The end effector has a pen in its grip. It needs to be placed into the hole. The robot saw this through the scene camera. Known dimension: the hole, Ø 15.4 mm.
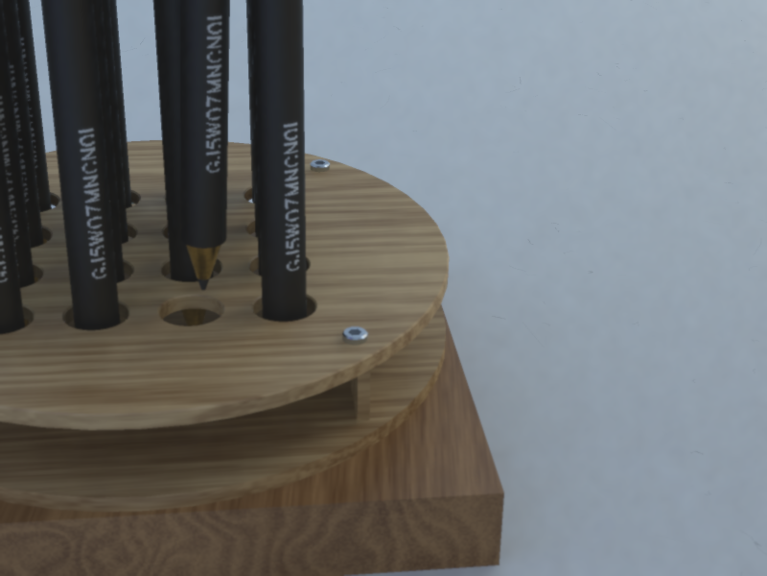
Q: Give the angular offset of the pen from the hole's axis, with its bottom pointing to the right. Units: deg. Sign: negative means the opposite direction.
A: -3

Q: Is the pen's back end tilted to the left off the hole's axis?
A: No

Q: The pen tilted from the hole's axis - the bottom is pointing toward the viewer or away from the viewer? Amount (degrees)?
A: 2 degrees away

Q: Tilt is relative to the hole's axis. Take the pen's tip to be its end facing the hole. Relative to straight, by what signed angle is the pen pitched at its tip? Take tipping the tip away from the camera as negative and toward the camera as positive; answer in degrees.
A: -2°

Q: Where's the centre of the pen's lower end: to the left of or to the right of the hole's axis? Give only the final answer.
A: Right

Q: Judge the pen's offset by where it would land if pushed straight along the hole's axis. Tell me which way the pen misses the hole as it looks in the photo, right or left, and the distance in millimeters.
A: Right, 3 millimeters

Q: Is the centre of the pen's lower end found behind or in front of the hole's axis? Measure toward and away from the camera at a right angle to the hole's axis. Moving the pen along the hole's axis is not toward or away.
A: Behind

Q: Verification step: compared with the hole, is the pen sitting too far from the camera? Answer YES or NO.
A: YES
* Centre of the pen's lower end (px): [203, 289]
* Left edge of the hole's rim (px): [159, 311]
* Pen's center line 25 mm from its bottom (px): [204, 196]
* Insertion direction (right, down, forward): [-0.02, 0.89, 0.47]
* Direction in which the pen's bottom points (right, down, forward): [-0.07, 0.87, 0.48]
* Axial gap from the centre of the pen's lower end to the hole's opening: 3 mm
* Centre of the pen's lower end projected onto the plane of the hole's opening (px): [203, 298]
